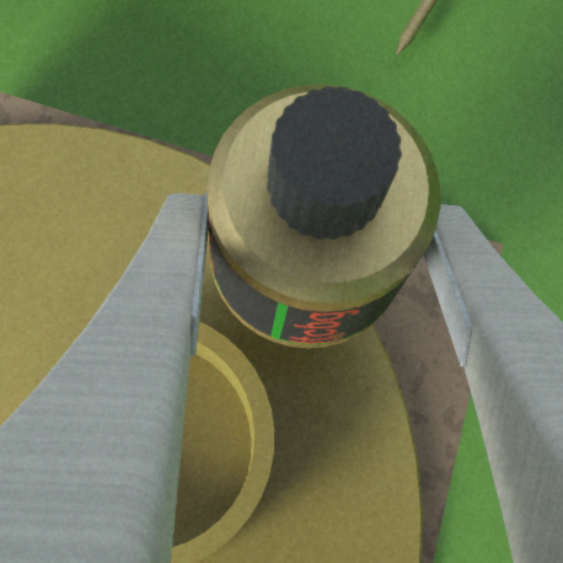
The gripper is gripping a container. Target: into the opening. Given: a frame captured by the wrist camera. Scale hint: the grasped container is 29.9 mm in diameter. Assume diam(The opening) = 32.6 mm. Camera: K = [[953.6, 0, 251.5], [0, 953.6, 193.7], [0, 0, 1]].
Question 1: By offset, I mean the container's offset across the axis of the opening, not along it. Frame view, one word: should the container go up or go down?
down
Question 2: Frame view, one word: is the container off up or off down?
up
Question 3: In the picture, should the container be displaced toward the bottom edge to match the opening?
Yes
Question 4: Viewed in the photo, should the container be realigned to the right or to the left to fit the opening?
Left
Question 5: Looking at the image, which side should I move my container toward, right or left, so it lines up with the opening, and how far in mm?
Left, 24.0 mm
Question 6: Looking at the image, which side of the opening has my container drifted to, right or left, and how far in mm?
Right, 24.0 mm
